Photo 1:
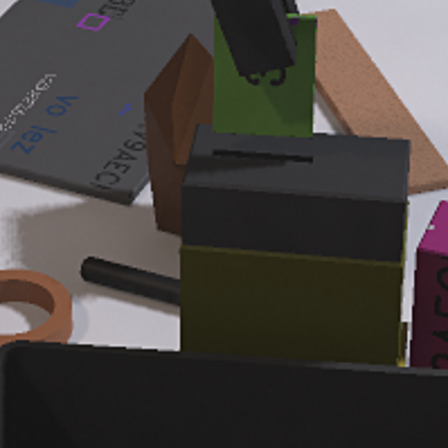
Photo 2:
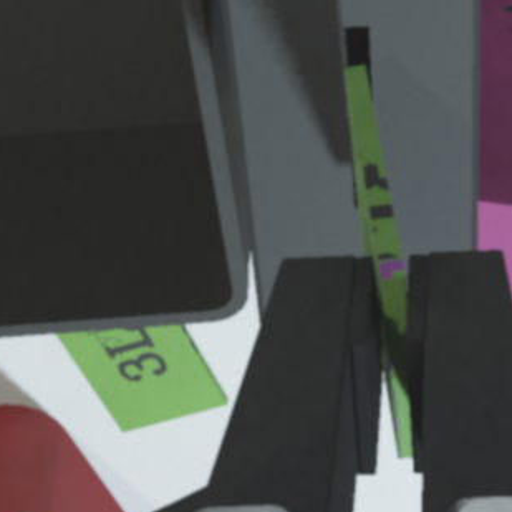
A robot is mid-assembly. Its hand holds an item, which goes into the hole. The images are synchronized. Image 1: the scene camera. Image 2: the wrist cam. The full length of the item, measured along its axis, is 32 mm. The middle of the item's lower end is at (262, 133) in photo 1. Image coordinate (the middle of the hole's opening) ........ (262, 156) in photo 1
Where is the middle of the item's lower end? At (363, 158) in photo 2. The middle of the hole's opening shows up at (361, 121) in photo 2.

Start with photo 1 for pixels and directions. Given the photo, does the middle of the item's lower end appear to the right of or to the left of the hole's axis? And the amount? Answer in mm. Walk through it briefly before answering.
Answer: Leading end at (262, 133), hole at (262, 156)
Gap along the axis ≈ 6.6 mm
Pushed straight in, it lands at (262, 156)
Its miss has a component of 0.0 px to the left
Scale that way ≈ 4.13 px/mm
Offset = 0.0 / 4.13 = 0.0 mm
Answer: 0.0 mm

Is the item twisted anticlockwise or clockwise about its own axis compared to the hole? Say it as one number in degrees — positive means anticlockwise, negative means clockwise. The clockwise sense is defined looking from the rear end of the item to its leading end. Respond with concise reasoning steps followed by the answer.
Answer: Across its leading end, its midline runs from (213, 130) to (312, 136)
Matched to the hole, that would run from (213, 129) to (312, 137)
So it's rolled about 2° anticlockwise
Answer: 2

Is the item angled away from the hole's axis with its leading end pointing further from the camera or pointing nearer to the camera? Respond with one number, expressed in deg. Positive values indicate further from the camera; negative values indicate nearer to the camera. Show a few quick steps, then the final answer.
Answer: If it were straight, the item would be seen about 56° from end-on
It's seen about 61° from end-on
Its rear end leans 61 - 56 = 5° further from the camera, so its leading end points nearer to the camera
Answer: -5
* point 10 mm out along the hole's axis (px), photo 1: (263, 121)
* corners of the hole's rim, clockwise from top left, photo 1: (213, 149), (313, 156), (312, 163), (211, 155)
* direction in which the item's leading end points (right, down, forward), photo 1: [0.00, 0.89, 0.45]
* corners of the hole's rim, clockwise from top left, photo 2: (343, 27), (369, 25), (377, 207), (354, 208)
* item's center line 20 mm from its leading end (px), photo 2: (385, 285)
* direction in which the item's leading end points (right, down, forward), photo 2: [-0.14, -0.67, 0.73]
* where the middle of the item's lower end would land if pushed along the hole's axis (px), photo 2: (361, 121)

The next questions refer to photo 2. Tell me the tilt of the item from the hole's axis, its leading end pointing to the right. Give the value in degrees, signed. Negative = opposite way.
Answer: -5

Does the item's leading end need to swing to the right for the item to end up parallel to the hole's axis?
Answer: yes
